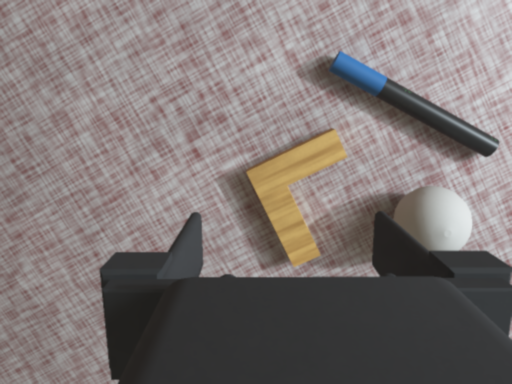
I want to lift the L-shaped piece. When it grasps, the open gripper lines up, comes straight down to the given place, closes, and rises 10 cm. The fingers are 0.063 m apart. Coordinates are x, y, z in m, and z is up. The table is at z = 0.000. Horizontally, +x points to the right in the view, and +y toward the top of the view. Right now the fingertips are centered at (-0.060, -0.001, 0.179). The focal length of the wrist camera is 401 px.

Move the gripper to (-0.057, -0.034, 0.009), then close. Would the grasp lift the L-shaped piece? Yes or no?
Yes

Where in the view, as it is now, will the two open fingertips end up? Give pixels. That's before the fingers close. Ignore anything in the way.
(236, 209) and (315, 208)

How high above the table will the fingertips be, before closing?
0.009 m

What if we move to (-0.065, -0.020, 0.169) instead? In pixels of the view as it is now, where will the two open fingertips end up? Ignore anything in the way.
(194, 277) and (348, 277)

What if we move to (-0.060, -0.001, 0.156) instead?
(209, 221) and (356, 221)

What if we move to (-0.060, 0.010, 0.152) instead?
(210, 195) and (356, 194)

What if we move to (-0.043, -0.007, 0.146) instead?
(249, 228) and (387, 227)

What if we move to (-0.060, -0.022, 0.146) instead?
(214, 260) and (349, 260)

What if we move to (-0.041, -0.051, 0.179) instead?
(252, 359) and (410, 359)

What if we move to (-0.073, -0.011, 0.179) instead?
(168, 264) and (334, 264)

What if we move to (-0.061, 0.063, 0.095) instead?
(218, 77) and (334, 76)
